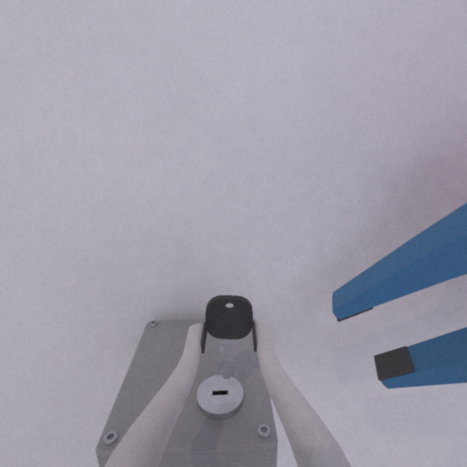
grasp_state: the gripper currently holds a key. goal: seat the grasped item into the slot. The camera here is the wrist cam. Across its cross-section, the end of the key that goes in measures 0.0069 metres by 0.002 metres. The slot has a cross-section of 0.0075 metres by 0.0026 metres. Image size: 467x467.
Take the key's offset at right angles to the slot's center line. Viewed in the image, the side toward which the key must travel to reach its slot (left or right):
Left
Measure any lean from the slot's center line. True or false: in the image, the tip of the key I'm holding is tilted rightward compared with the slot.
False
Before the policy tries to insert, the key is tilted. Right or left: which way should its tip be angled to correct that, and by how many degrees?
Right, 3 degrees
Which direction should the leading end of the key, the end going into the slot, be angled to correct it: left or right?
right
